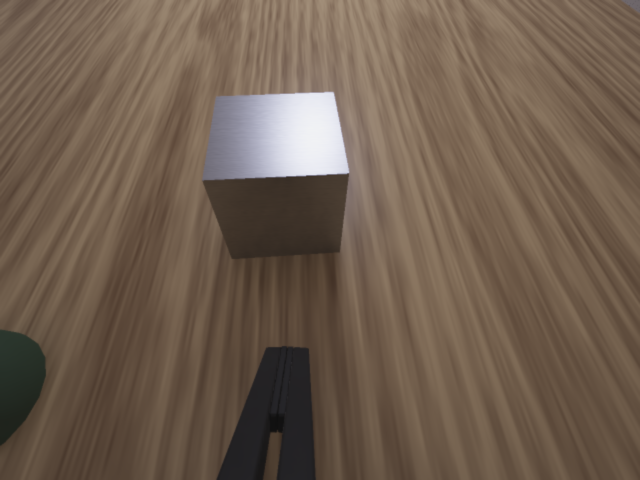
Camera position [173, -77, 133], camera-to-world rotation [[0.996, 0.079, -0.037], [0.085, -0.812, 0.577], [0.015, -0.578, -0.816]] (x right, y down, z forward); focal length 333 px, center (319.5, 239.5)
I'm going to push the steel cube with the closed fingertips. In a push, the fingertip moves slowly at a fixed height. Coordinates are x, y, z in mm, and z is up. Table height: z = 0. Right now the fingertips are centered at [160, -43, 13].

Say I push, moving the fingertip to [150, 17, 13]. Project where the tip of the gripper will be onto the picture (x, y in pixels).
[284, 221]

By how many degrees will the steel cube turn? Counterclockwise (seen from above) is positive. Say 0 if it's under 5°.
0

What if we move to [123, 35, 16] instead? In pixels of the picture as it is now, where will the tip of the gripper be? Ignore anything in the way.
[232, 183]

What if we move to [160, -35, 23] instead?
[289, 324]
